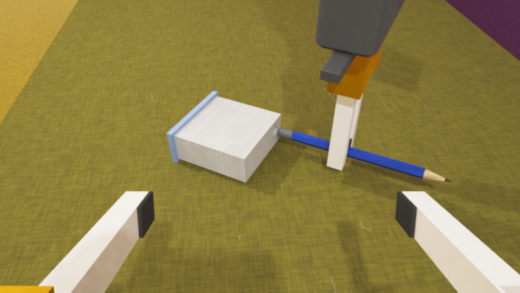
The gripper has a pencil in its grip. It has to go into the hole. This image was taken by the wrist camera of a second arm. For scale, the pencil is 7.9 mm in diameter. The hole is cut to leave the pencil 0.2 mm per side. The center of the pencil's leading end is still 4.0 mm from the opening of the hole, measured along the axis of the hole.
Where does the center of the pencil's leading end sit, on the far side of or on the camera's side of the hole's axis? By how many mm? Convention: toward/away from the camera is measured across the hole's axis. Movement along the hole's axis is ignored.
Unclear from this view: somewhere between 2.0 mm to the camera's side and 8.0 mm to the far side. I'd look again from closer, or from another side.

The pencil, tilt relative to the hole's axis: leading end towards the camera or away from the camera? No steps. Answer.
Away

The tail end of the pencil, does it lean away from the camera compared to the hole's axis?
No

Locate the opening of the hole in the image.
(275, 130)

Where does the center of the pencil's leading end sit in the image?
(279, 131)

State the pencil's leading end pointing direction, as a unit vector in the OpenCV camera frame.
[-0.86, -0.27, 0.44]

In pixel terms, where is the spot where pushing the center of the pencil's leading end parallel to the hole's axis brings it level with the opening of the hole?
(275, 130)

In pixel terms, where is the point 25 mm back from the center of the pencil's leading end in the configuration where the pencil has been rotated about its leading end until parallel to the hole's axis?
(307, 140)
